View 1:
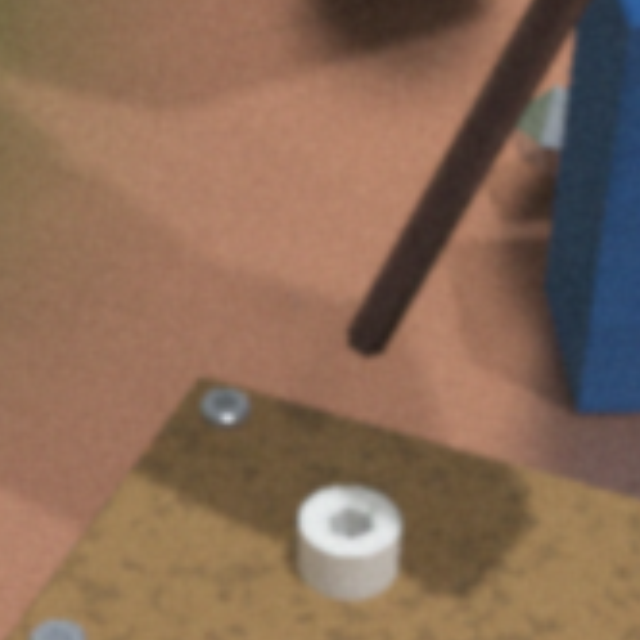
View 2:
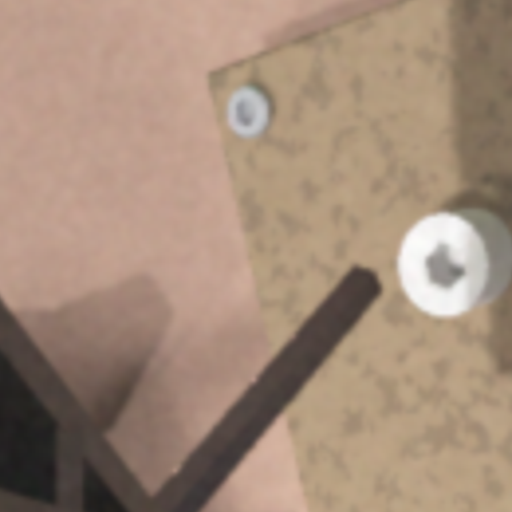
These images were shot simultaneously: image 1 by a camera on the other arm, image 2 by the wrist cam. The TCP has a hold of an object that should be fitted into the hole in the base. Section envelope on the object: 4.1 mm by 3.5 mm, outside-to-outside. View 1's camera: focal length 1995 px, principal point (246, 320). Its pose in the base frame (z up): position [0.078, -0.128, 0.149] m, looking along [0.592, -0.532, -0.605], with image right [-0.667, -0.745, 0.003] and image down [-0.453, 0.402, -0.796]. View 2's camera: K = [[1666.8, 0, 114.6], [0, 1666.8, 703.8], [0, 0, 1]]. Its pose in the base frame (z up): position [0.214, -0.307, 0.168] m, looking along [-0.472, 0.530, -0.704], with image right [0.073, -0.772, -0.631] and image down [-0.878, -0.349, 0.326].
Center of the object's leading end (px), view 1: (363, 343)
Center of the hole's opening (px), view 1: (349, 520)
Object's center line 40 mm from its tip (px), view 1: (551, 14)
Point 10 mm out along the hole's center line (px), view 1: (353, 441)
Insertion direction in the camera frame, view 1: [0.00, 0.80, 0.61]
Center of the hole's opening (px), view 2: (442, 265)
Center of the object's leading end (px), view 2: (364, 283)
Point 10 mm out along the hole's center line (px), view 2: (390, 280)
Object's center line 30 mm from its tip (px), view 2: (202, 473)
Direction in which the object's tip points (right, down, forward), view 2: [0.51, -0.64, 0.57]
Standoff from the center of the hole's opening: 19.3 mm
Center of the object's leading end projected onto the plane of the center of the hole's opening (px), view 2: (468, 253)
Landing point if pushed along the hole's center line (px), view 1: (355, 500)
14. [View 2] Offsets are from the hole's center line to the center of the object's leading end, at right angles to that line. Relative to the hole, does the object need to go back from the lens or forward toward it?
Back from the lens, 3.0 mm.
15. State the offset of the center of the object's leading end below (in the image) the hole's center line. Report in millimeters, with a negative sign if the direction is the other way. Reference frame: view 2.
-0.5
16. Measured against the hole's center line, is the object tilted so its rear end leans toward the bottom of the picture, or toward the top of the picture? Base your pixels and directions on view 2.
Down
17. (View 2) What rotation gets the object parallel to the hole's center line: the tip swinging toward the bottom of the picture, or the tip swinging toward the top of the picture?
Down
